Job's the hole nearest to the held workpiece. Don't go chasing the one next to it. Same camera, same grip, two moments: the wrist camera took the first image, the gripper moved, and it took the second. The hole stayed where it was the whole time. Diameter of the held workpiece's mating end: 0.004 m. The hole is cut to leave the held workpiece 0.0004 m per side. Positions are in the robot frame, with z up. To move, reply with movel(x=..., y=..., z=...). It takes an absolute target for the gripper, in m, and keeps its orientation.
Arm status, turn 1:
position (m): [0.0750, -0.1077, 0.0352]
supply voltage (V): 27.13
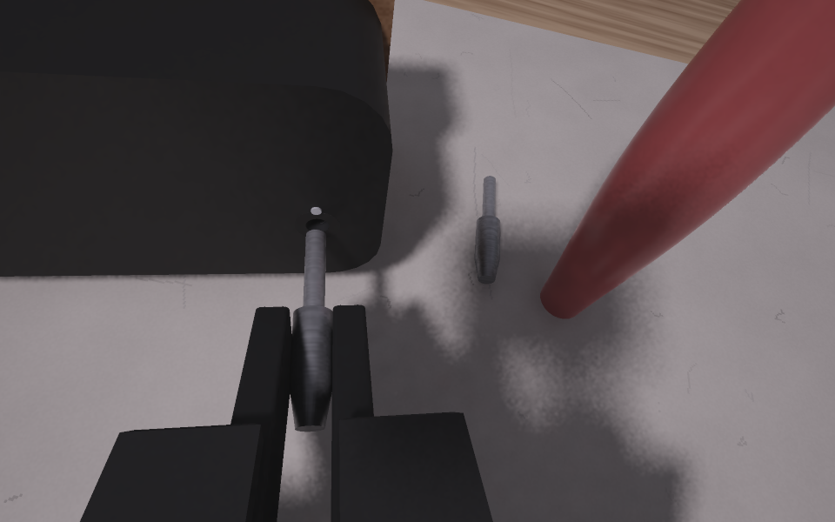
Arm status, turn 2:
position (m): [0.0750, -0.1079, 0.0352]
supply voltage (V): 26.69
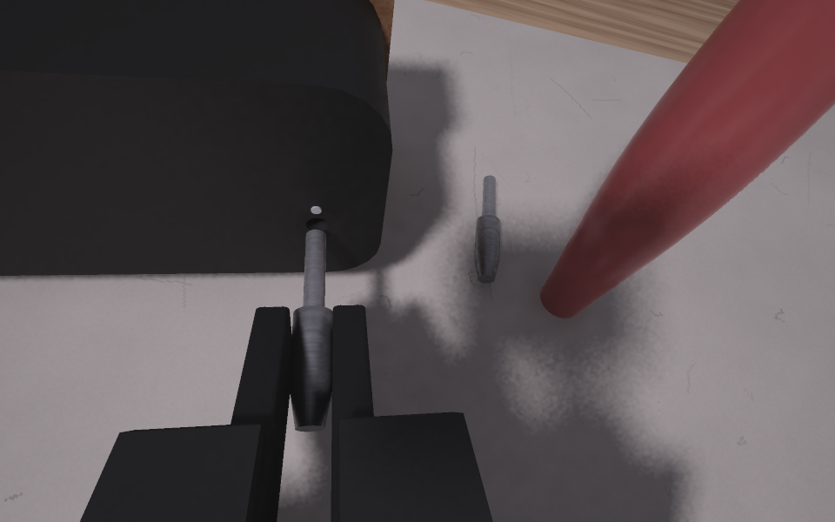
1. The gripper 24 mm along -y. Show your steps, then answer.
Now at [0.0750, -0.1079, 0.0352]
Move by [0.0000, -0.0240, 0.0000]
x: 0.0750 + 0.0000 = 0.0750
y: -0.1079 - 0.0240 = -0.1319
z: 0.0352 + 0.0000 = 0.0352
Answer: movel(x=0.0750, y=-0.1319, z=0.0352)
